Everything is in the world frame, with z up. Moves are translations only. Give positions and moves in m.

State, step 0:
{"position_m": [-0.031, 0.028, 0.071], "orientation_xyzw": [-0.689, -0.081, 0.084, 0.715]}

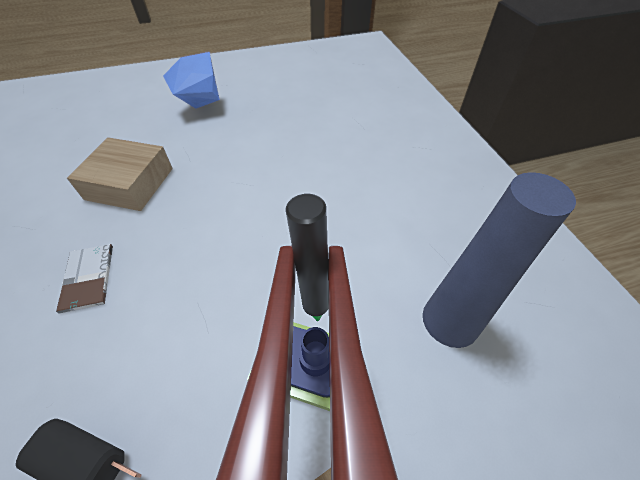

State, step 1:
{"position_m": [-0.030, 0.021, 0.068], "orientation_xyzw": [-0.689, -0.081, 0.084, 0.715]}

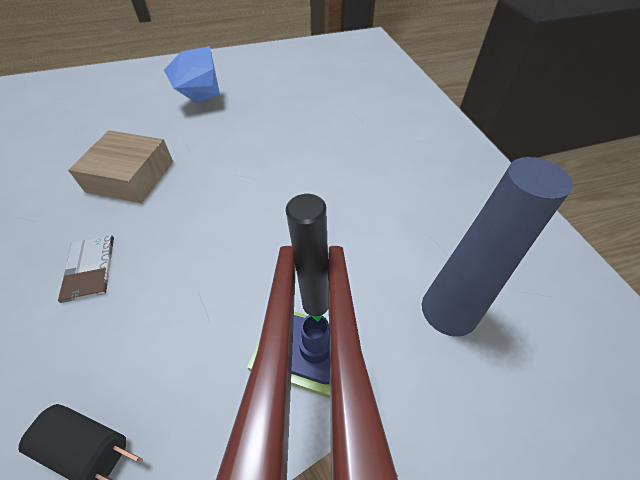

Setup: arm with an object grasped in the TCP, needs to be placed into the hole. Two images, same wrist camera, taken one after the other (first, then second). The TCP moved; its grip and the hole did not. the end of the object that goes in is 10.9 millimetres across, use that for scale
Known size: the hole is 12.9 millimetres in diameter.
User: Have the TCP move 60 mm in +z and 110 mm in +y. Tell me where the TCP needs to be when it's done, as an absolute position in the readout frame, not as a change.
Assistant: [-0.030, 0.131, 0.128]
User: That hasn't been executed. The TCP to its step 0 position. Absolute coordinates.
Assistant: [-0.031, 0.028, 0.071]
